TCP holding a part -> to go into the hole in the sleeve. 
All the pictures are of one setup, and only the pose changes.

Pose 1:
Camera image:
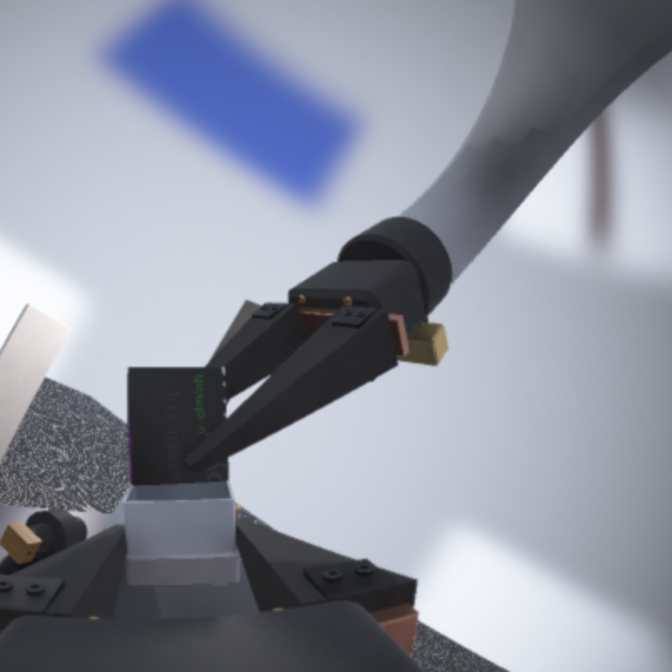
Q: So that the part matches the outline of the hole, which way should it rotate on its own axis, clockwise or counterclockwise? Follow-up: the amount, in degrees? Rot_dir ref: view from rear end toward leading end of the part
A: clockwise, 11.2°
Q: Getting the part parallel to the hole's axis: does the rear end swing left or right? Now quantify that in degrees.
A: left, 0.6°
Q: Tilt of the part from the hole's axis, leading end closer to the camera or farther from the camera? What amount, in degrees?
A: closer, 10.2°
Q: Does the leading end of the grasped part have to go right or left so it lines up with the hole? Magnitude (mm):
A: right, 1.2 mm

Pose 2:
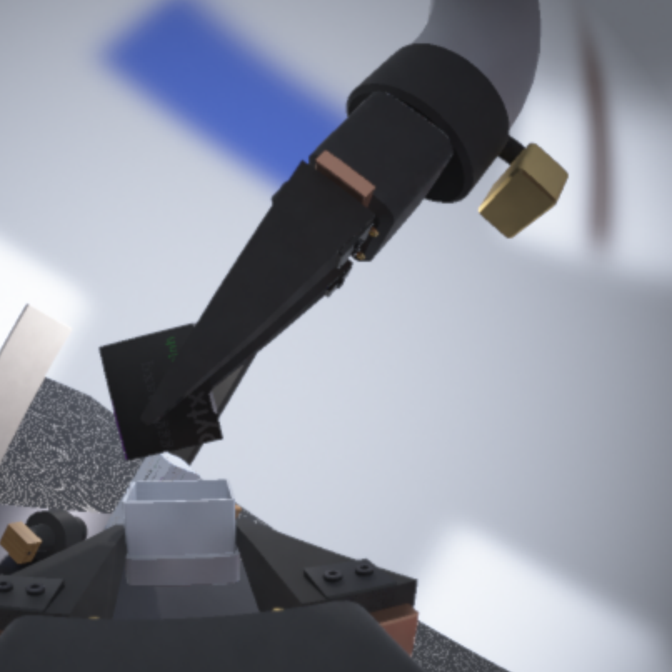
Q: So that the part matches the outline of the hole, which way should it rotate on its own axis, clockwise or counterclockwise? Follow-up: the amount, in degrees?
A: counterclockwise, 1.9°
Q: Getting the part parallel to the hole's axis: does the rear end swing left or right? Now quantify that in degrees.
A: right, 11.3°
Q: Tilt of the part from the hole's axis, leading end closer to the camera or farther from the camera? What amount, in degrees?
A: closer, 1.4°
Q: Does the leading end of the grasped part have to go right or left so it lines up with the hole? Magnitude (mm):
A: right, 0.2 mm

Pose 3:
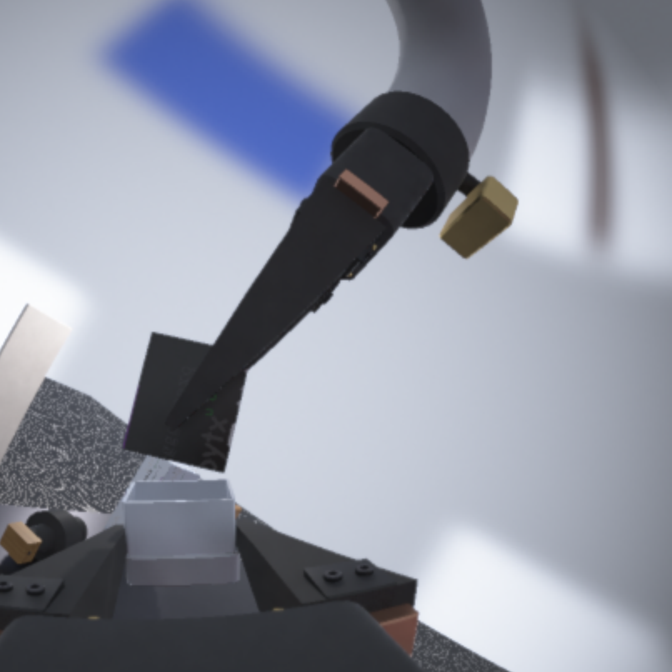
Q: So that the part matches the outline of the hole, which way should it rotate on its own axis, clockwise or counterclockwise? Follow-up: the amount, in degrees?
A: counterclockwise, 2.3°
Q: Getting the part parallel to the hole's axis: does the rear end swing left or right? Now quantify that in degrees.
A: left, 15.9°
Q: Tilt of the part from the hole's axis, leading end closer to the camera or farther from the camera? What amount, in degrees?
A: closer, 8.5°
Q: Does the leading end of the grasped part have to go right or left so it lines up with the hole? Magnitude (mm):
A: right, 1.2 mm

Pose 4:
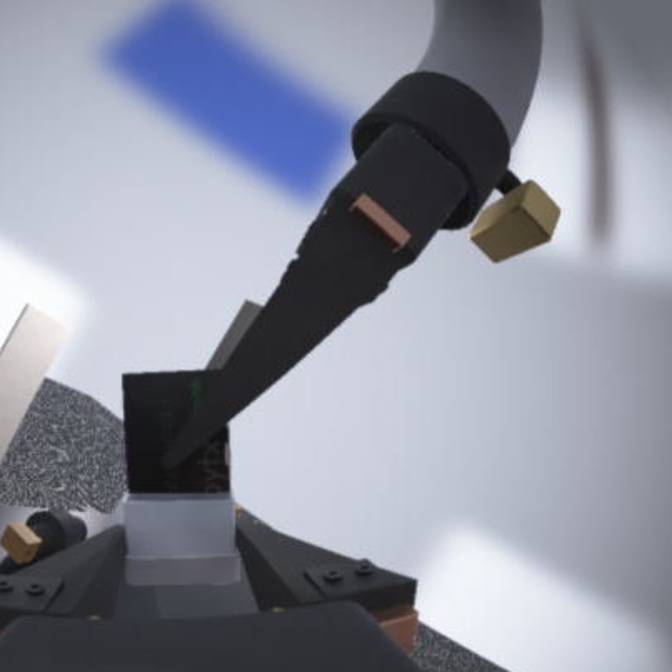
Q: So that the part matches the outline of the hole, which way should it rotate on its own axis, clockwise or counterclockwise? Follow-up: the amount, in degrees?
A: counterclockwise, 6.2°
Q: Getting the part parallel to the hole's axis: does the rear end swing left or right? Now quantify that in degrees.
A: 0.0°
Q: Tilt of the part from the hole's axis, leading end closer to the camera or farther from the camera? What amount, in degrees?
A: closer, 2.8°
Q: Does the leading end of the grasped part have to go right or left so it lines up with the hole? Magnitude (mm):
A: left, 1.4 mm

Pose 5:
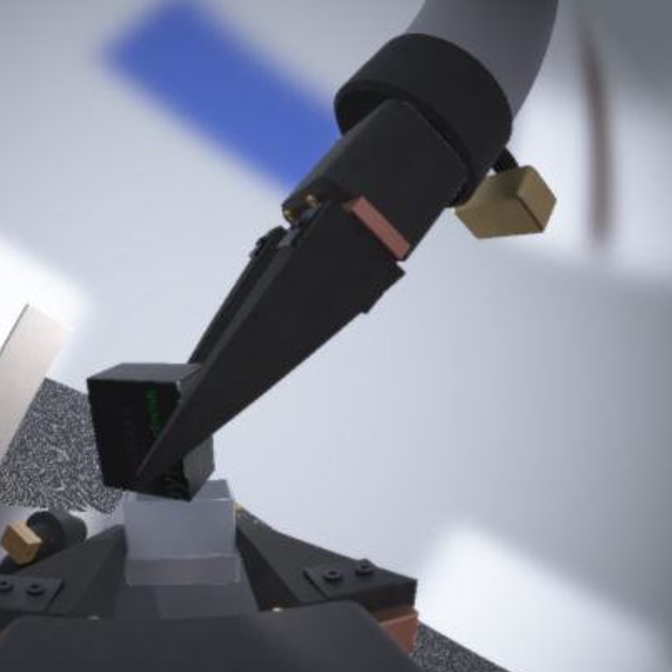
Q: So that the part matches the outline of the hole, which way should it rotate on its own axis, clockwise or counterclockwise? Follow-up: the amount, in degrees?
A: counterclockwise, 23.7°
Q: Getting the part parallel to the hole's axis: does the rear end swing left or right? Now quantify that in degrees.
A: right, 3.0°
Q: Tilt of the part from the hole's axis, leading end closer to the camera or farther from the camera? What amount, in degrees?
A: farther, 13.6°
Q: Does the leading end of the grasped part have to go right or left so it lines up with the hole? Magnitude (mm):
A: right, 8.3 mm

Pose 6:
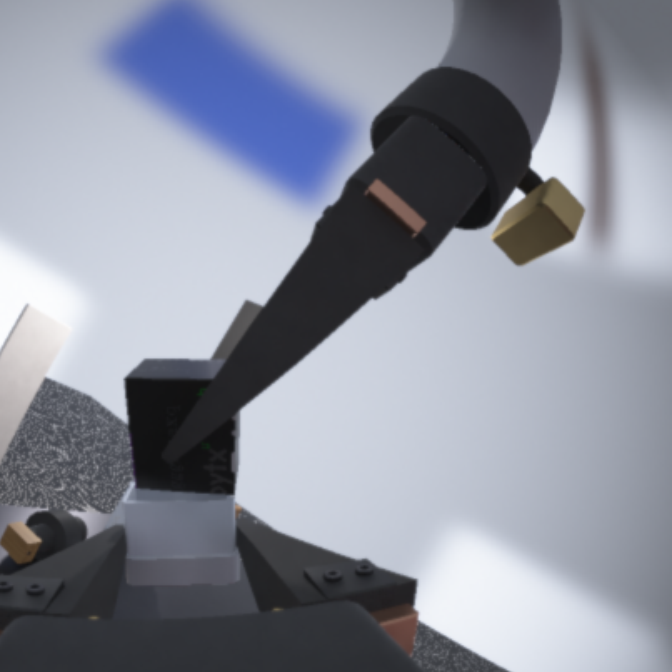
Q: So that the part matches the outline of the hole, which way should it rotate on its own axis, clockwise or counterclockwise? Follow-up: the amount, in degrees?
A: counterclockwise, 10.1°
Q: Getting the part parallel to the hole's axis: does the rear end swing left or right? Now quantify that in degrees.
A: right, 0.4°
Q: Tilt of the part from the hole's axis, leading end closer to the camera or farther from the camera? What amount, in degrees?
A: farther, 16.5°
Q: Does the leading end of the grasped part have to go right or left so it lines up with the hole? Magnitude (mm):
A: left, 4.8 mm
